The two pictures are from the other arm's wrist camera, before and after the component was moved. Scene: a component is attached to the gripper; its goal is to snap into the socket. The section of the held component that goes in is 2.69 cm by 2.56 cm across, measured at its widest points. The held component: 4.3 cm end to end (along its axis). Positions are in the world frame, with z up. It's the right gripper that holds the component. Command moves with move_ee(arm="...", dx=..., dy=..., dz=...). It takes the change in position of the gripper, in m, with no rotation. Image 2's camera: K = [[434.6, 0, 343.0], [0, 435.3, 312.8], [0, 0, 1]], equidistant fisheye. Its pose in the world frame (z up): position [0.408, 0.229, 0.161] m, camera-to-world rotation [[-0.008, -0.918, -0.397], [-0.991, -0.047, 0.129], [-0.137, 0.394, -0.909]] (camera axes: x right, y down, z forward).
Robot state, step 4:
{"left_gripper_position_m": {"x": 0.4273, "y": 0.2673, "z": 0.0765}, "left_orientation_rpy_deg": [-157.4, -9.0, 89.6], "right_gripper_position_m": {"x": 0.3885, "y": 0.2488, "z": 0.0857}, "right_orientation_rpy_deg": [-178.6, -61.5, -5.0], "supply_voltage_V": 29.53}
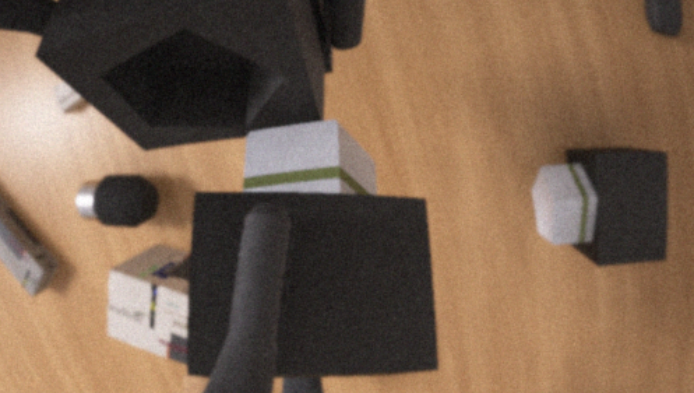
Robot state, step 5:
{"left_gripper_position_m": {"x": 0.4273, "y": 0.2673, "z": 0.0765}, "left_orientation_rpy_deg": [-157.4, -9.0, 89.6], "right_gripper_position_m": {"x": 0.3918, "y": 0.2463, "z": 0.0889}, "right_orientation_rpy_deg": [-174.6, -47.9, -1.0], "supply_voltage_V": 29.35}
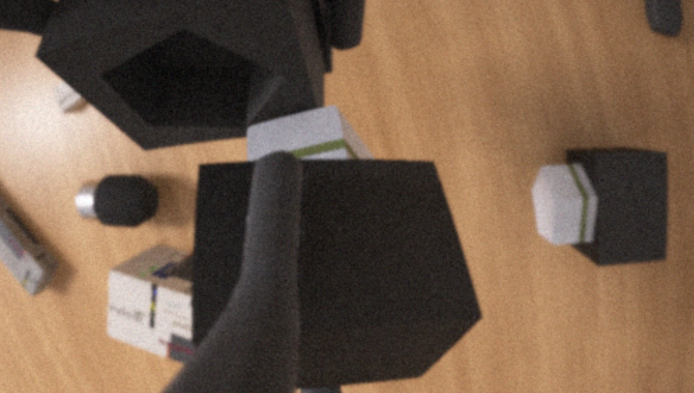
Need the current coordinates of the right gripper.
{"x": 0.3918, "y": 0.2463, "z": 0.0889}
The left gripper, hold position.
move_ee(arm="left", dx=0.0000, dy=0.0000, dz=0.0000)
